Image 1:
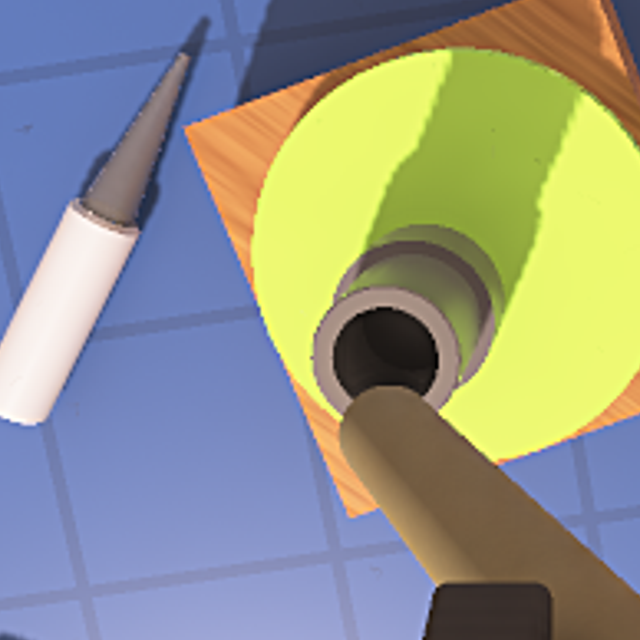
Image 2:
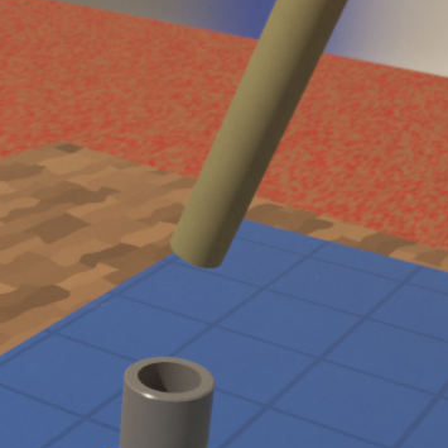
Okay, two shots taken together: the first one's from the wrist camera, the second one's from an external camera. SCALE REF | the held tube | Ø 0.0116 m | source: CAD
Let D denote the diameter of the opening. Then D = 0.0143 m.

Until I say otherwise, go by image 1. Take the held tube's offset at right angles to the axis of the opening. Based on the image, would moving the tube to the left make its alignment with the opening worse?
No
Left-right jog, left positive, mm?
5.2 mm
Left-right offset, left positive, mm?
-5.2 mm
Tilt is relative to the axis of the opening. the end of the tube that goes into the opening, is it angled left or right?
left
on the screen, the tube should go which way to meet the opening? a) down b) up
b
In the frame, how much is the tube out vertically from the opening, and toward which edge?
1.7 mm, toward the bottom edge
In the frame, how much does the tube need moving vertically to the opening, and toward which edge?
1.7 mm, toward the top edge
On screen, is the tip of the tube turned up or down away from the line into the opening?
down
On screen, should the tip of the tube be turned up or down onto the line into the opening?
up
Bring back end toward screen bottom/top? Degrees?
Toward screen bottom, 4°
